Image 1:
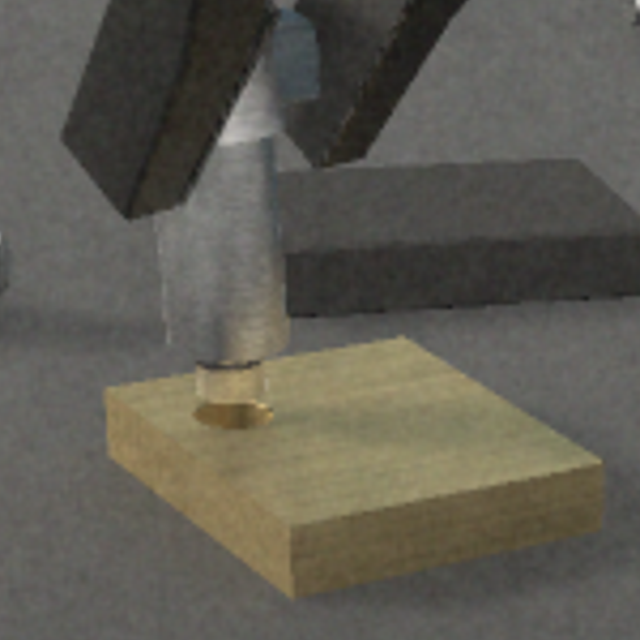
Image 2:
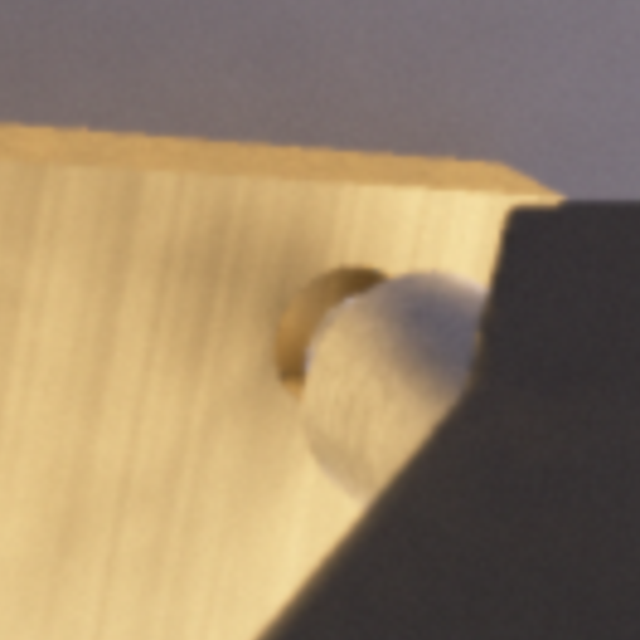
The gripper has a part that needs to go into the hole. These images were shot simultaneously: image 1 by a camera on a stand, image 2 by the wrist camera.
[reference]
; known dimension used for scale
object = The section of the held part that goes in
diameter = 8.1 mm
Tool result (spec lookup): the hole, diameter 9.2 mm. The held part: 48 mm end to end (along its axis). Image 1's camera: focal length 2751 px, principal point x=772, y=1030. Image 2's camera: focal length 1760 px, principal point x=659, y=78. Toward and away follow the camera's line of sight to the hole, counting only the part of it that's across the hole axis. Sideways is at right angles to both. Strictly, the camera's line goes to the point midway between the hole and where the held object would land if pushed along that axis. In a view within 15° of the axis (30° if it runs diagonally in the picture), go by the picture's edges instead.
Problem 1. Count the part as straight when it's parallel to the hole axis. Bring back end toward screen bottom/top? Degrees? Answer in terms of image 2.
Toward screen bottom, 3°
